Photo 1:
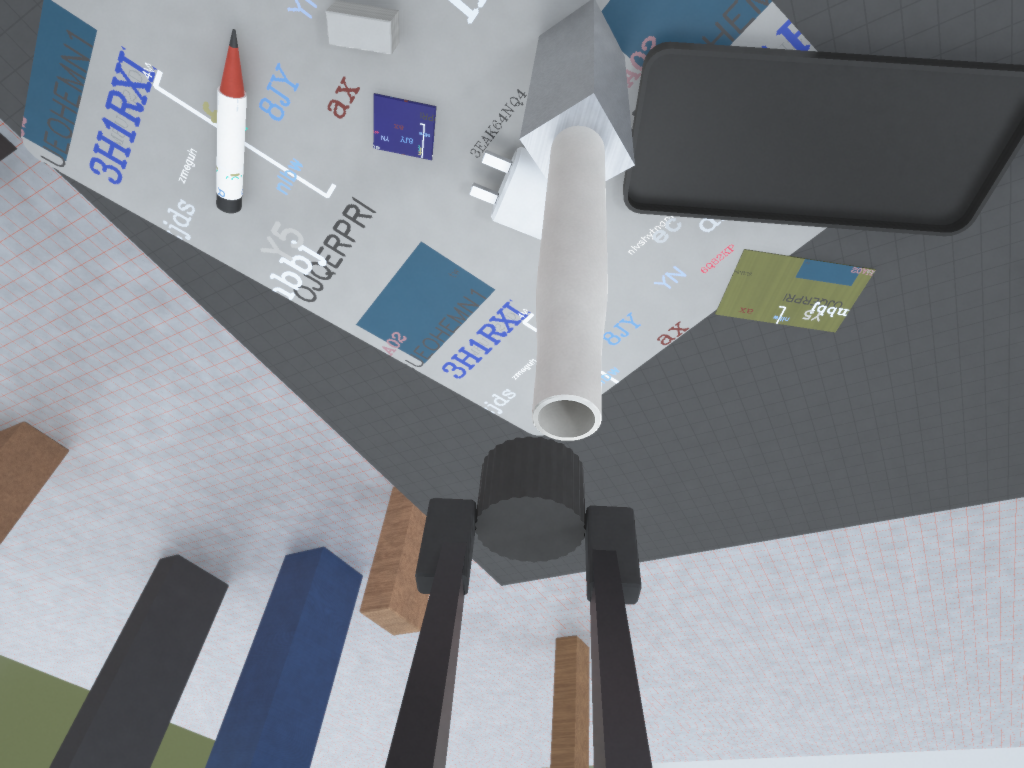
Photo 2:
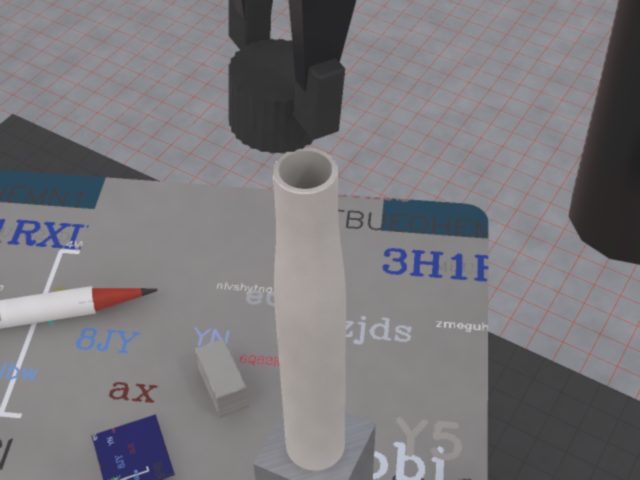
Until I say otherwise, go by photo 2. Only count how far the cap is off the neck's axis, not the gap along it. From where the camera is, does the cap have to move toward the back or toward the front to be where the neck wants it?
front
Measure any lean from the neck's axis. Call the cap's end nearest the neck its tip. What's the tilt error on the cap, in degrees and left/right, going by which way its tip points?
4° left
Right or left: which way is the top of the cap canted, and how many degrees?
Right, 4 degrees
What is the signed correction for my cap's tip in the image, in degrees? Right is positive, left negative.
4°
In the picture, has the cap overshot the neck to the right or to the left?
It has overshot to the left.
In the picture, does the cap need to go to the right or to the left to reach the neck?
It needs to go to the right.
